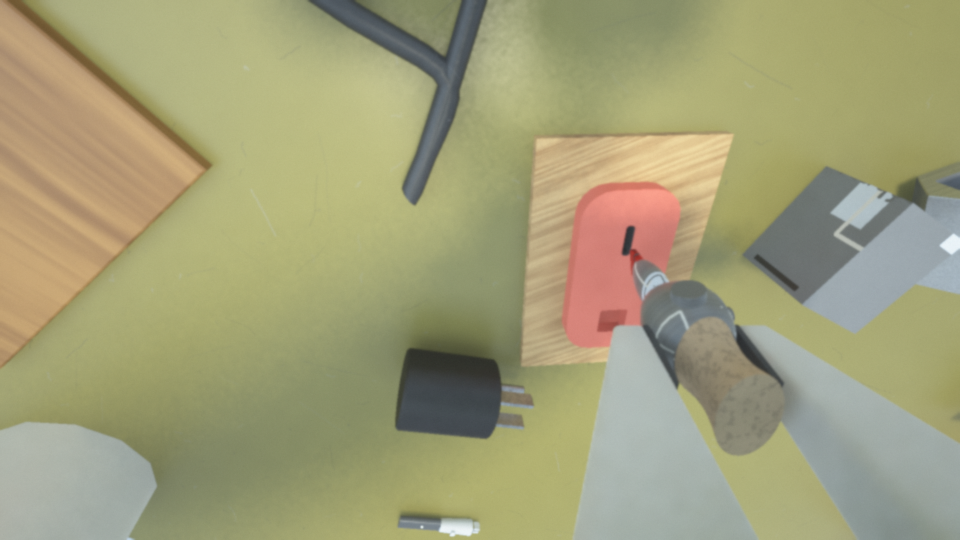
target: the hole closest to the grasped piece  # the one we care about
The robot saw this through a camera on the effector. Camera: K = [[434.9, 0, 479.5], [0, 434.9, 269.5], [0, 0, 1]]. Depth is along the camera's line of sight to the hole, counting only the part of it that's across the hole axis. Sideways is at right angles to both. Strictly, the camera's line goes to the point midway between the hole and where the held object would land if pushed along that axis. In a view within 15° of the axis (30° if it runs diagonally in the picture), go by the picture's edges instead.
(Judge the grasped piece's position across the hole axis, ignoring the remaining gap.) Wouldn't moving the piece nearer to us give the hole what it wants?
Yes
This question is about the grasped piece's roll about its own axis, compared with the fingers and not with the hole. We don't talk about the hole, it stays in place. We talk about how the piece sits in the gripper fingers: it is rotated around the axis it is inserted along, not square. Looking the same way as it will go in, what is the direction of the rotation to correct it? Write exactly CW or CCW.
CW
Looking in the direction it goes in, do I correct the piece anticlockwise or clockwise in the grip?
clockwise
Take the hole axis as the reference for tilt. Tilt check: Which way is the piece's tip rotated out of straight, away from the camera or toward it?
The tip is rotated 2° away from the camera.
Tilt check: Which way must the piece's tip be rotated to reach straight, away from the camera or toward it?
The tip must be rotated 2° toward the camera.
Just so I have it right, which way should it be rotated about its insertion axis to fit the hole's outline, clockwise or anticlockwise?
Clockwise
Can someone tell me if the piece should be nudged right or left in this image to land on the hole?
It should be nudged right.
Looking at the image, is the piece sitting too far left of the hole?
Yes
